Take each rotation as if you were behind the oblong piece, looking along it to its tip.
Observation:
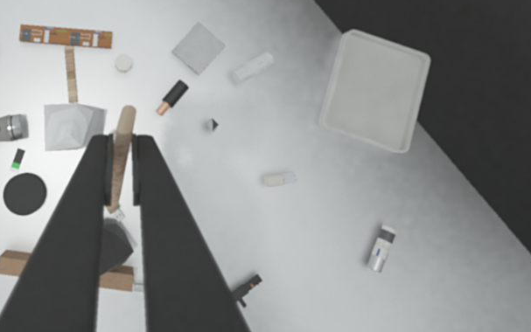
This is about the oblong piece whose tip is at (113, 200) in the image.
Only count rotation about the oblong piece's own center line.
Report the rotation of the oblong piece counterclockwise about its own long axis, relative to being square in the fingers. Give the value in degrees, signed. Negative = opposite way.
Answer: -14
